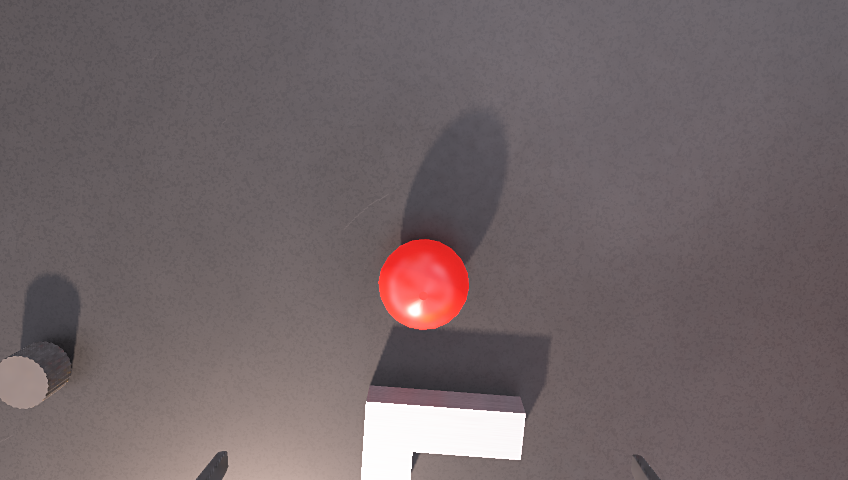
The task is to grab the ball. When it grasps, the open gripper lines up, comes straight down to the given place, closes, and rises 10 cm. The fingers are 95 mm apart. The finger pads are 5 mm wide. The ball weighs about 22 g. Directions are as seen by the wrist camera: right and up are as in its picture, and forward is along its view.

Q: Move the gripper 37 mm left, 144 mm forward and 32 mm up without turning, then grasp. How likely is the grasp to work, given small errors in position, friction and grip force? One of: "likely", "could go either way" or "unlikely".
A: unlikely

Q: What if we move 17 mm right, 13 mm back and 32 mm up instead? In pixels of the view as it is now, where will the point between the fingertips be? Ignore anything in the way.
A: [509, 331]

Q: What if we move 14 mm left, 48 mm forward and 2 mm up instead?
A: [381, 401]

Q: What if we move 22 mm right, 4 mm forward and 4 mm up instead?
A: [520, 437]

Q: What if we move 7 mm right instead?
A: [456, 461]

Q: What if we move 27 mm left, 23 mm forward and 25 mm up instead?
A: [328, 338]

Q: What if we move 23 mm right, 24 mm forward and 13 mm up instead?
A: [511, 383]

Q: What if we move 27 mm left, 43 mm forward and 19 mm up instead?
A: [338, 350]

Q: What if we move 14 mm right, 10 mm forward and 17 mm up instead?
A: [483, 381]
